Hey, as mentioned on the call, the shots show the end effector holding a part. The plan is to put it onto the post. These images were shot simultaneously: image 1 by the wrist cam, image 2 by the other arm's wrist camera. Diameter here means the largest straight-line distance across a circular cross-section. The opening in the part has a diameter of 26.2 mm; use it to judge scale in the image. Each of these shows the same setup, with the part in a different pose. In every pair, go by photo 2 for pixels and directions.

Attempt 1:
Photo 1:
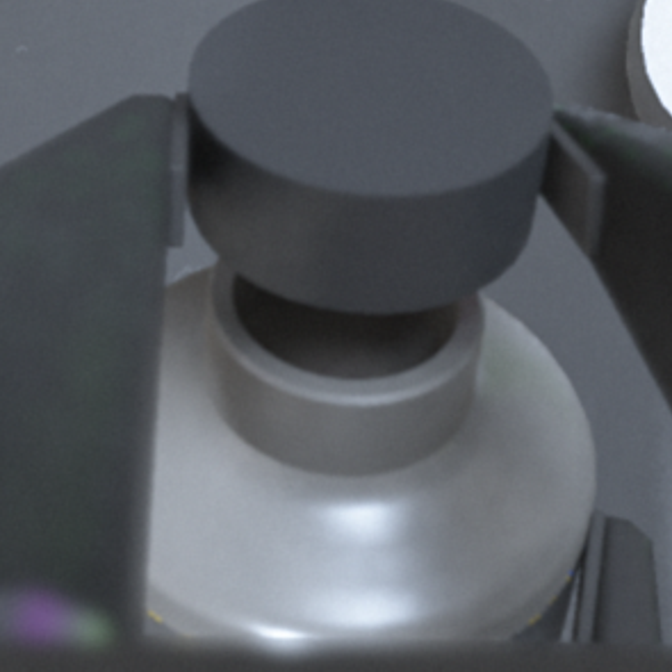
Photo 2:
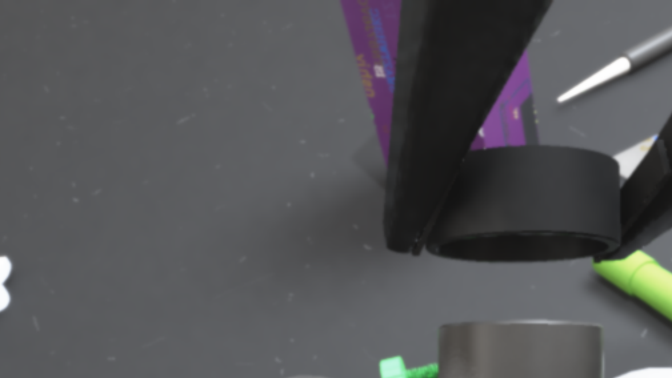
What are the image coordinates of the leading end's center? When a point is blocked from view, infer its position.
(521, 249)

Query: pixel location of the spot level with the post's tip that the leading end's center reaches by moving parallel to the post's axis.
(521, 325)

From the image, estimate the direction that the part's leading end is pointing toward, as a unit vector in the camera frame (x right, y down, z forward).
[0.00, 1.00, 0.00]

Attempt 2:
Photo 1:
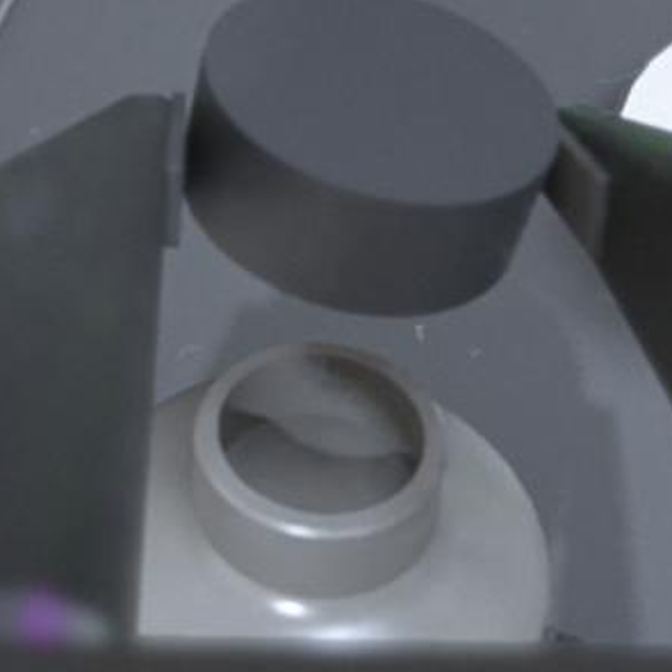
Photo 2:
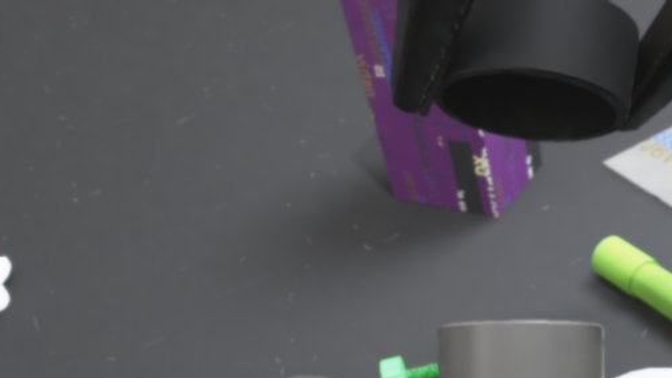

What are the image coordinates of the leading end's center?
(528, 109)

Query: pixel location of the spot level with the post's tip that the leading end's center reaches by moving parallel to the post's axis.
(527, 324)

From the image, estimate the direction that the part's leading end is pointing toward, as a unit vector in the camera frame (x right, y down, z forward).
[-0.15, 0.99, -0.03]

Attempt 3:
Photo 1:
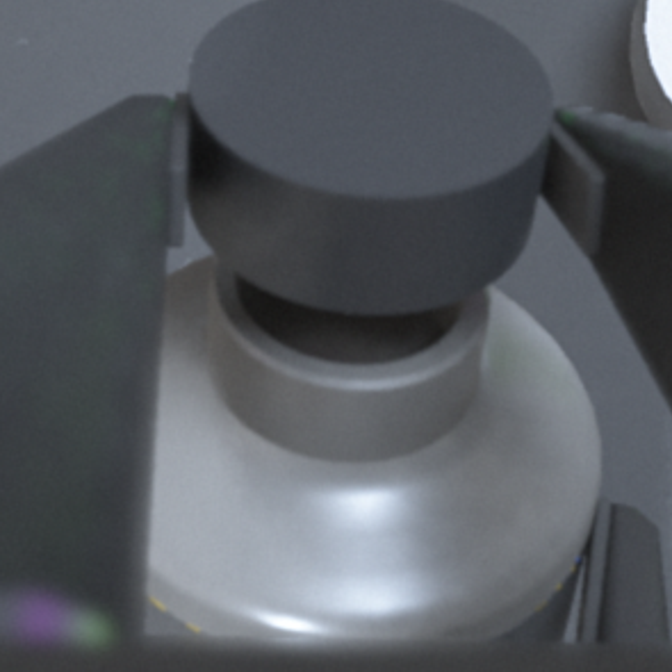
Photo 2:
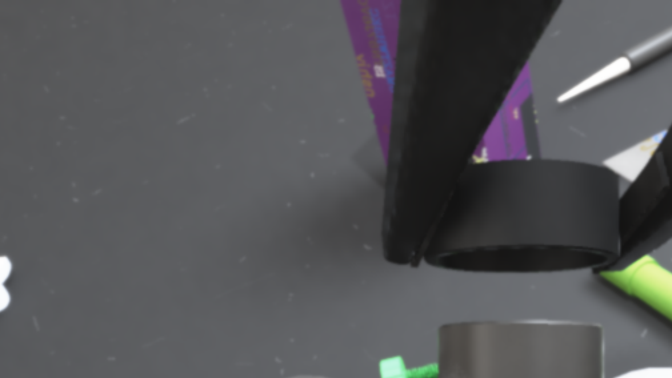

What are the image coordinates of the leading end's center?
(520, 261)

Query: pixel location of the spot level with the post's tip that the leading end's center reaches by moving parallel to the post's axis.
(520, 325)

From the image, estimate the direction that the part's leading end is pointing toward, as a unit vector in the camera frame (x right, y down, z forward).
[0.00, 1.00, 0.01]

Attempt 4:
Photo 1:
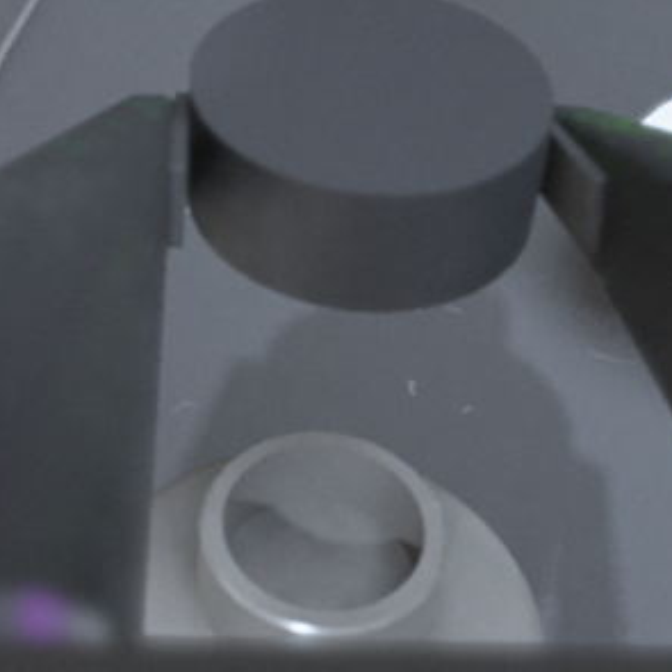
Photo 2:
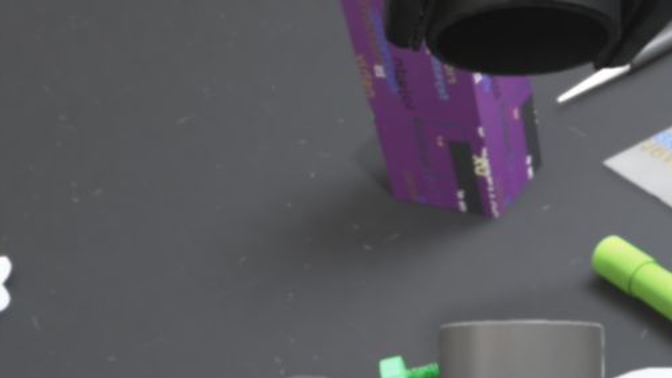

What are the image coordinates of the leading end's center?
(521, 43)

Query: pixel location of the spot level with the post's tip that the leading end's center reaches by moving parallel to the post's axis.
(521, 325)

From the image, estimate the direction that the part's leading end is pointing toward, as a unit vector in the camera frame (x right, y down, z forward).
[0.00, 1.00, 0.00]

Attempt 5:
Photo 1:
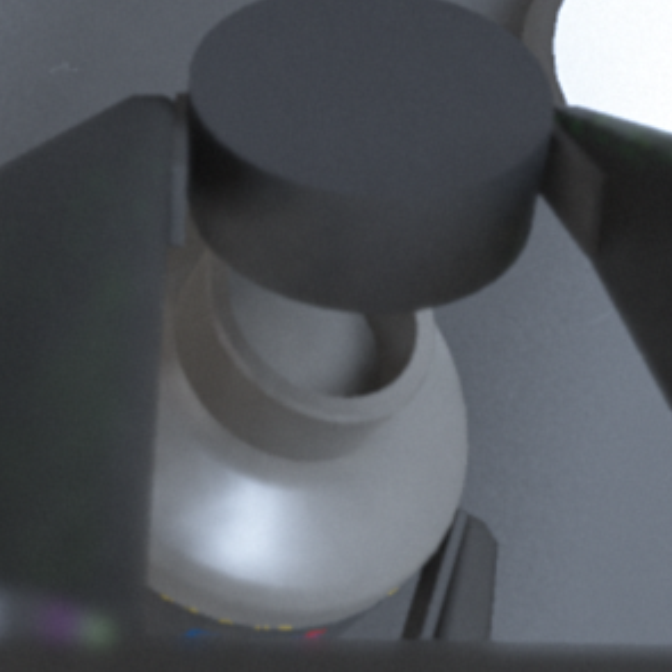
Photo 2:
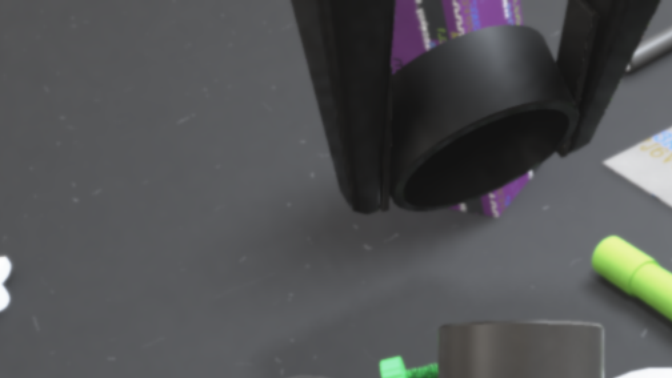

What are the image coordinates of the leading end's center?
(486, 161)

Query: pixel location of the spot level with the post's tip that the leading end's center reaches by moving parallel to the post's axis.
(485, 322)

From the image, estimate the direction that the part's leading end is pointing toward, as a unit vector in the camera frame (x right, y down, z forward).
[0.39, 0.91, -0.14]
